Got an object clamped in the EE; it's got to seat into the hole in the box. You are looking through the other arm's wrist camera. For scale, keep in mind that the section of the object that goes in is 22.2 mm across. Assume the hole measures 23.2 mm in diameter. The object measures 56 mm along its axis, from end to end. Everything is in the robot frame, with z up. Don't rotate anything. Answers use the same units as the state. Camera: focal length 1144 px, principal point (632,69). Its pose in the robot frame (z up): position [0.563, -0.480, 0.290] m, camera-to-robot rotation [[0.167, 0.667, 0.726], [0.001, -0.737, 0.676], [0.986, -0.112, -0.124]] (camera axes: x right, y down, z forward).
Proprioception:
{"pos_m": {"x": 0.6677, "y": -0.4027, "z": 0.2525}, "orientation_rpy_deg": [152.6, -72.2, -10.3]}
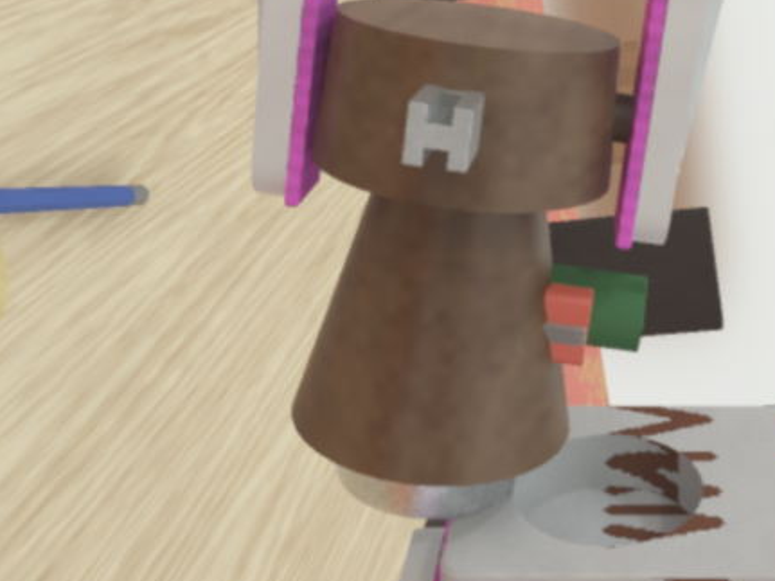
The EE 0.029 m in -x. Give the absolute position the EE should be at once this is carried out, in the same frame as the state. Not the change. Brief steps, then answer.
Now at {"x": 0.6677, "y": -0.4027, "z": 0.2525}
Move by {"x": -0.0290, "y": 0.0000, "z": 0.0000}
x: 0.6677 - 0.0290 = 0.6387
y: -0.4027 + 0.0000 = -0.4027
z: 0.2525 + 0.0000 = 0.2525
Final answer: {"x": 0.6387, "y": -0.4027, "z": 0.2525}
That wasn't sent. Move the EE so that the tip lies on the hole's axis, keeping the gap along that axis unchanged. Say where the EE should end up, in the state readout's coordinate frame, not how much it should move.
{"x": 0.6709, "y": -0.4033, "z": 0.2746}
